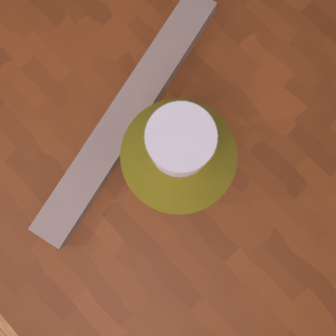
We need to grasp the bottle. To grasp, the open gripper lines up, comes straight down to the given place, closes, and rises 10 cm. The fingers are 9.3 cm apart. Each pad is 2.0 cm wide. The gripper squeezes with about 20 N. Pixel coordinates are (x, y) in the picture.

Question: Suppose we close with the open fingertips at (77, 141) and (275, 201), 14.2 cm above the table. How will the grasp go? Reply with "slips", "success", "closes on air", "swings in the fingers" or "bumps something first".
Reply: success
